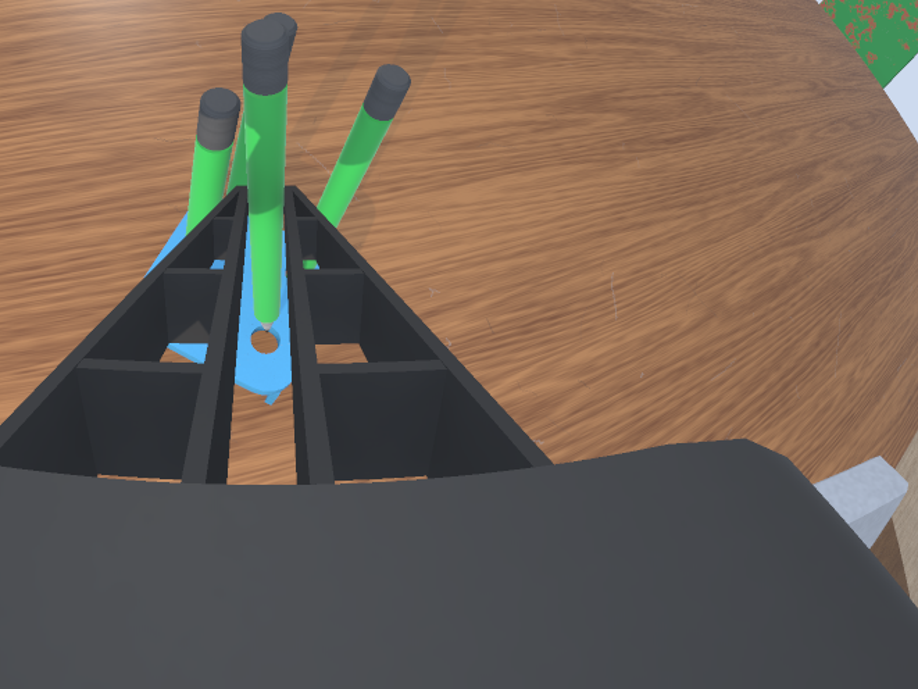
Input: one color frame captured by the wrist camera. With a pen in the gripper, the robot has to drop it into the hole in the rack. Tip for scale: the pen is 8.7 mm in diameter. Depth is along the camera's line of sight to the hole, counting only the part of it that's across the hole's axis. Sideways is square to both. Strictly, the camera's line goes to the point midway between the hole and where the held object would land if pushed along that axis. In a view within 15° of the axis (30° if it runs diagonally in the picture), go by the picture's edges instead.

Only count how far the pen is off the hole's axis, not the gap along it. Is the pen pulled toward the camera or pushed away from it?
pushed

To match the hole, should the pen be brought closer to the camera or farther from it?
Closer

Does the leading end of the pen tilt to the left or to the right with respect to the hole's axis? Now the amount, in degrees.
Right, 10°

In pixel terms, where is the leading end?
(267, 331)

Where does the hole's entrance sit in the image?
(265, 339)

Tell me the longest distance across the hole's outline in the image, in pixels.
30 px

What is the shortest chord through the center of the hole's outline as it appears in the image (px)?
28 px

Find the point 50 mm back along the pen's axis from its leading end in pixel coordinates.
(266, 263)

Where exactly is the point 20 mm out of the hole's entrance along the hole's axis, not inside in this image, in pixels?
(275, 320)

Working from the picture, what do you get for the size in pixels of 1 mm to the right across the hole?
2.8

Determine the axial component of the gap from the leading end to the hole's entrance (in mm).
3.3 mm

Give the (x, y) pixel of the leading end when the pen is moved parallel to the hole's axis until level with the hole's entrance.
(265, 334)

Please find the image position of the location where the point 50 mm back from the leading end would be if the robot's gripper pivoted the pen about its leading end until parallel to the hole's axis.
(295, 273)
